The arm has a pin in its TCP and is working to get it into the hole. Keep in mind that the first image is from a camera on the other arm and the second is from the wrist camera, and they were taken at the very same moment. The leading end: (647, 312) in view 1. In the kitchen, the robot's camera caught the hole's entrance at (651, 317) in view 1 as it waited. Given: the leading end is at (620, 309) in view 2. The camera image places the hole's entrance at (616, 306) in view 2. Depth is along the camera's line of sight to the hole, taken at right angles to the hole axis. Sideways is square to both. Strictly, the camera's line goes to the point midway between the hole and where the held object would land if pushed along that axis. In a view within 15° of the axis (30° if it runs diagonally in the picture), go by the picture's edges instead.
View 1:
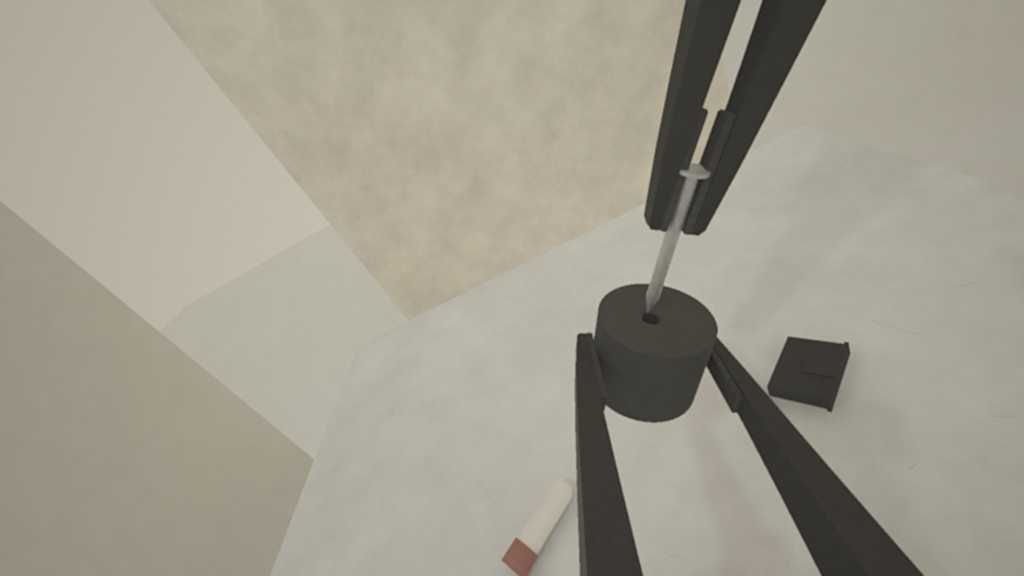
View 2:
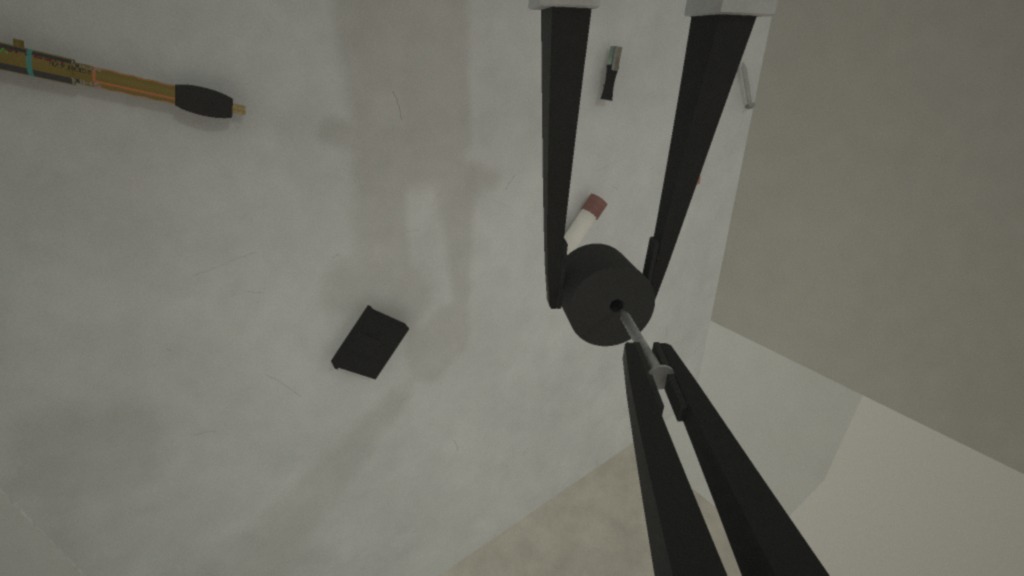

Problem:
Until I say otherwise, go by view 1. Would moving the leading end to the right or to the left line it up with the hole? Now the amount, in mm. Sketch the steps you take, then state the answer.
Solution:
Leading end at (647, 312), hole at (651, 317)
Gap along the axis ≈ 1.7 mm
Pushed straight in, it lands at (646, 316)
Its miss has a component of 4.7 px to the left
Scale that way ≈ 3.44 px/mm
Offset = 4.7 / 3.44 = 1.4 mm
So: right, 1.4 mm
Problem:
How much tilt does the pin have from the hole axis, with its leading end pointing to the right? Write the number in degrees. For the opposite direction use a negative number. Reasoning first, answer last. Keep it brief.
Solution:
Leading end at (647, 312)
30 mm back along its center line: (675, 223)
If it were straight, that would be at (668, 223)
The difference has a component of 7.6 px to the right
At about 4.0 px/mm, that's 7.6 / 4.0 = 1.9 mm
Its rear end leans asin(1.9 / 30) = 4° that way, so its leading end points to the left
So: -4
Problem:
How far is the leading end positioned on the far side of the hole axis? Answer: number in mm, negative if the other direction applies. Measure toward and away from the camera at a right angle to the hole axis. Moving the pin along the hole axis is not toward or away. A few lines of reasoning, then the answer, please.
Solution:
View 1: leading end at (647, 312), hole at (651, 317)
View 2: leading end at (620, 309), hole at (616, 306)
Let g be the gap along the axis, d the offset away from view 1's camera, and s the offset to the right in view 1
s ≈ -1.4 mm
In view 1 it looks 1.5 mm out along the axis: 0.79 g + 0.61 d = 1.5
In view 2 it looks 0.4 mm across the axis (right is positive): -0.86 d - 0.51 s = 0.4
Solving: g = 1.6 mm, d = 0.4 mm
So: 0.4
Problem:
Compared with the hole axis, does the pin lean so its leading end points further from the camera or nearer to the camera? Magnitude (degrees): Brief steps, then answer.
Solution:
If it were straight, the pin would be seen about 53° from end-on
It's seen about 55° from end-on
Its rear end leans 55 - 53 = 2° further from the camera, so its leading end points nearer to the camera
So: nearer, 2 degrees
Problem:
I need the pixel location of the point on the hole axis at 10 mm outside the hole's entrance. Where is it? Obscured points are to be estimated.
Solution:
(657, 291)
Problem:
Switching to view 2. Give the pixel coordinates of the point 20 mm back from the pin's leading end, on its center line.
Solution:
(636, 335)
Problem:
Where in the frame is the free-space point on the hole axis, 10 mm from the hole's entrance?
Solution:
(625, 318)
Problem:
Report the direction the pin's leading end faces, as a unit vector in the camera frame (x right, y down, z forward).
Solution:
[-0.04, -0.41, 0.91]
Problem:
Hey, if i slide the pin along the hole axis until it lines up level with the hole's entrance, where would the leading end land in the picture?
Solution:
(619, 307)
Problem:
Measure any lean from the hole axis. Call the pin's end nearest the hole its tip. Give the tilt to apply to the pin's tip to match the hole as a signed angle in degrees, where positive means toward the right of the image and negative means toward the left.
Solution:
-3°
